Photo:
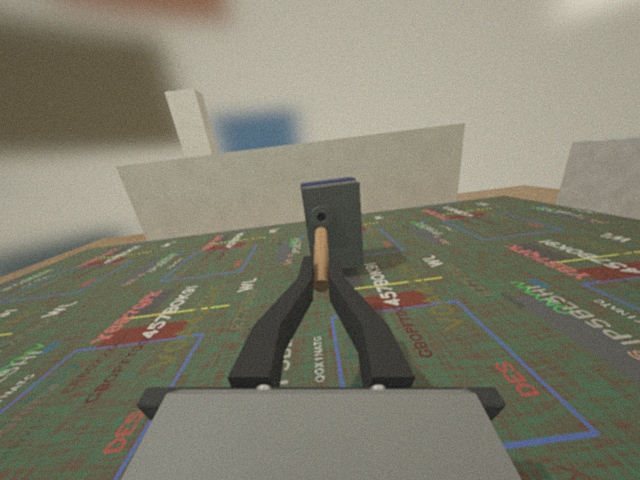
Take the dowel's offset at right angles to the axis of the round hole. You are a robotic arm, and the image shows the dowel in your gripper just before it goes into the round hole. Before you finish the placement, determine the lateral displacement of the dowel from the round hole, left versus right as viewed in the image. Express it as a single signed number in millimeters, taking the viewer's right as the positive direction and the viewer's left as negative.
-5 mm
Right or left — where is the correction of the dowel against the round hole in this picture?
Right
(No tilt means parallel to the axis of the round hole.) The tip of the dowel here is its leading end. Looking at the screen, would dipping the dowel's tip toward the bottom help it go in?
Yes
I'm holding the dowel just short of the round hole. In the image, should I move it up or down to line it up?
down
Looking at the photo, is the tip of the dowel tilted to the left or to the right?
To the right.
